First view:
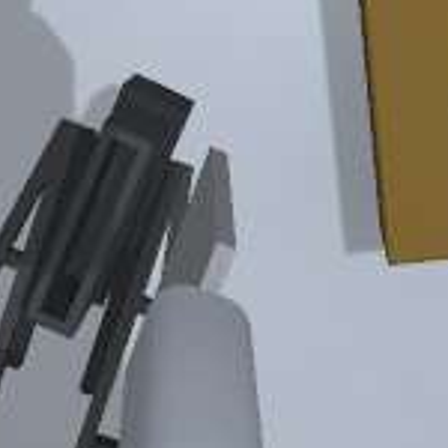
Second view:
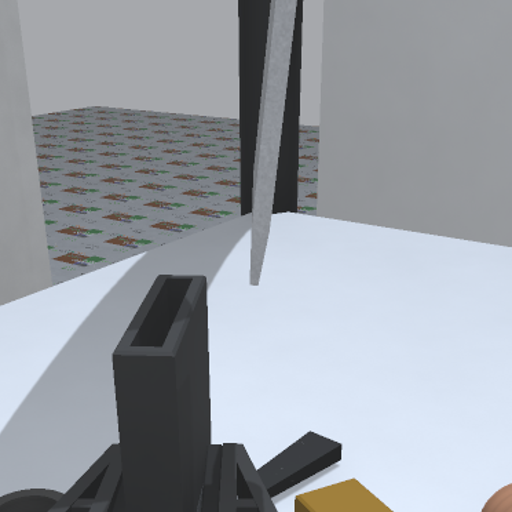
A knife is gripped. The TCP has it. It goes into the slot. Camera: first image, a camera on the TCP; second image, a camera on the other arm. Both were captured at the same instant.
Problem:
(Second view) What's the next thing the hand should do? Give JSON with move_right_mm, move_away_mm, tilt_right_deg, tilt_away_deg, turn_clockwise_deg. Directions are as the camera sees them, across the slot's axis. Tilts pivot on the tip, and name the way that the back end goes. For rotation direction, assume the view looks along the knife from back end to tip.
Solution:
{"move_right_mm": -12.5, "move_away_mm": -6.4, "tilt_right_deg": -6, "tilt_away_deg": 6, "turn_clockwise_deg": 4}

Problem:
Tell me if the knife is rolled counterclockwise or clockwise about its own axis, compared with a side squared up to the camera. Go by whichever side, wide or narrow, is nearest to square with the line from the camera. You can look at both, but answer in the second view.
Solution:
counterclockwise

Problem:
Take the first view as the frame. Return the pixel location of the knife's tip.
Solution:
(186, 221)

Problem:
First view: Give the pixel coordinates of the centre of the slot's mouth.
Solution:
(87, 232)

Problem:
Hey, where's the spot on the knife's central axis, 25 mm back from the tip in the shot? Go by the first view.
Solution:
(186, 280)

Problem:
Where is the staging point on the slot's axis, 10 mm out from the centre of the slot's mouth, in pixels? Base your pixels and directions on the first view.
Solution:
(78, 244)

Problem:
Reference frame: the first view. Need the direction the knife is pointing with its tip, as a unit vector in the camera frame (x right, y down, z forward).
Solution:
[-0.06, -0.46, 0.89]

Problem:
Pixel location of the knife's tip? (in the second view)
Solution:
(254, 254)

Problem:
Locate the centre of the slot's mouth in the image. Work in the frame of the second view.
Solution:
(164, 308)

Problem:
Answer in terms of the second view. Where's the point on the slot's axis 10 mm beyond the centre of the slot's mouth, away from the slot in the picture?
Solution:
(160, 235)

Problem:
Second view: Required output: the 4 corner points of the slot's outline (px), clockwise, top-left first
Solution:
(166, 277), (193, 278), (162, 346), (129, 346)

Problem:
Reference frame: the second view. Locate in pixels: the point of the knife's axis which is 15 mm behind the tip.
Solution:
(266, 145)

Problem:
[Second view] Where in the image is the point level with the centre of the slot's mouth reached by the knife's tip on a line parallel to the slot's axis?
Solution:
(254, 290)

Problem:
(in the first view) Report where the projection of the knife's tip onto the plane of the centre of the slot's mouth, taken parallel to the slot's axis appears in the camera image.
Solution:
(188, 215)
